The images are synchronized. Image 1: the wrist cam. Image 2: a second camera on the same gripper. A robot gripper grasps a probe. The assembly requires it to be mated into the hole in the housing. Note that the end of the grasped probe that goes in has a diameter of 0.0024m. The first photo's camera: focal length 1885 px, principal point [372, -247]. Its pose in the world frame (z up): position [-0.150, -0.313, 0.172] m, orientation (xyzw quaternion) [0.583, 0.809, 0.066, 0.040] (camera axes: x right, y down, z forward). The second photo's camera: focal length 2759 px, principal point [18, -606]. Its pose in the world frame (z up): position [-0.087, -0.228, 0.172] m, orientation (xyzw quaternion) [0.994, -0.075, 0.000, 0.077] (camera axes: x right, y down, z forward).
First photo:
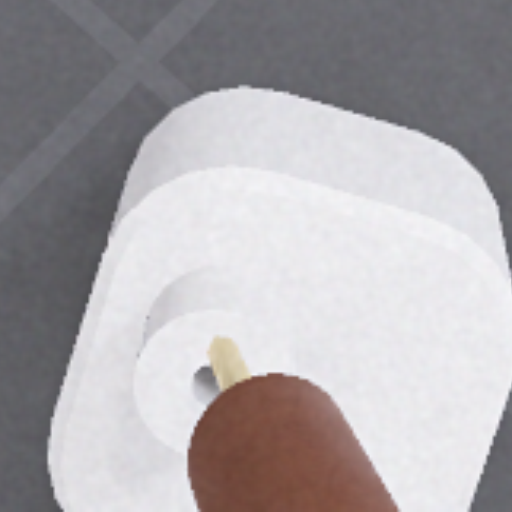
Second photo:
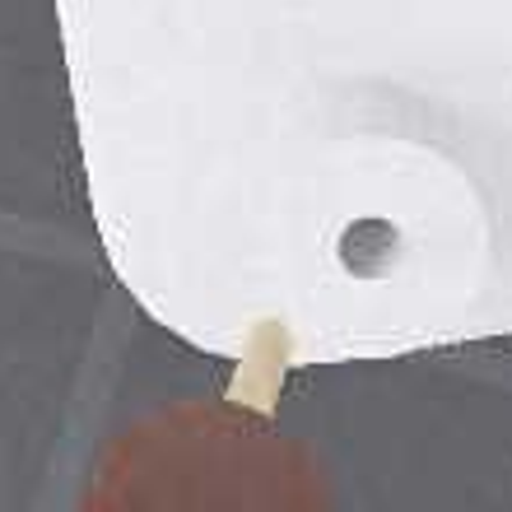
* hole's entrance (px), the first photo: [214, 385]
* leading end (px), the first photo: [216, 337]
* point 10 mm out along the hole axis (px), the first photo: [204, 449]
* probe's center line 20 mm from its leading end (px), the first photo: [257, 429]
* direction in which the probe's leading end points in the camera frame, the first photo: [-0.22, -0.01, 0.98]
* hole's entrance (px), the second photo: [371, 248]
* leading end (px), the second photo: [278, 318]
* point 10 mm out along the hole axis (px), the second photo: [398, 338]
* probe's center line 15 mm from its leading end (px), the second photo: [241, 429]
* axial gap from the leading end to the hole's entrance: 0.0035 m
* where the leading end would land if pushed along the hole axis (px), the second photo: [271, 286]
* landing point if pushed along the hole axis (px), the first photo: [219, 317]

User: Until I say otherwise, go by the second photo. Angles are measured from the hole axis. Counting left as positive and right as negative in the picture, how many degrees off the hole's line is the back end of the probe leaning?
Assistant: 10.7°

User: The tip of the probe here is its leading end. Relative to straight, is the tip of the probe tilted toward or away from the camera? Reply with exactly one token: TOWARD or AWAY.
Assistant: AWAY

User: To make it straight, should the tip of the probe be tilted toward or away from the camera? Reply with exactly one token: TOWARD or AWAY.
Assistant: TOWARD

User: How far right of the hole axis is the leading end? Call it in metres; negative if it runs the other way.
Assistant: -0.0058

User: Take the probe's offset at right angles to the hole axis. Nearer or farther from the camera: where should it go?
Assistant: nearer

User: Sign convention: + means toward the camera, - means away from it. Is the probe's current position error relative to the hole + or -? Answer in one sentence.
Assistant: The error is -.
